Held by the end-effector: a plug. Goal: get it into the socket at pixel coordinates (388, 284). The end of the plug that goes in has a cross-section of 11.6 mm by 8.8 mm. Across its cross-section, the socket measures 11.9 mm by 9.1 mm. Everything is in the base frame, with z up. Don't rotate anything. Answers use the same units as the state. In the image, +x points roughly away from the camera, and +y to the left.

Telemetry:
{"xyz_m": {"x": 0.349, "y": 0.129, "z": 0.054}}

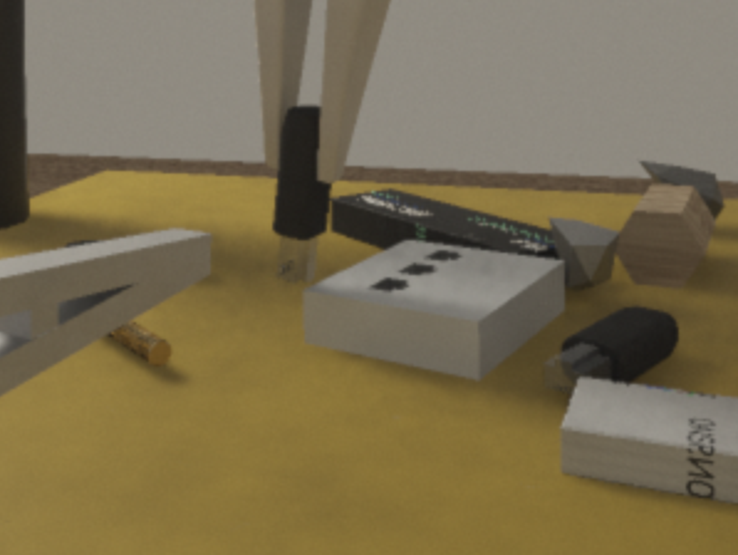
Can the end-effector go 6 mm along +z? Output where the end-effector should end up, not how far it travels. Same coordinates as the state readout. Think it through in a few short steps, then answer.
Now at {"x": 0.349, "y": 0.129, "z": 0.054}
Move by {"x": 0.000, "y": 0.000, "z": 0.006}
x: 0.349 + 0.000 = 0.349
y: 0.129 + 0.000 = 0.129
z: 0.054 + 0.006 = 0.060
=> {"x": 0.349, "y": 0.129, "z": 0.060}
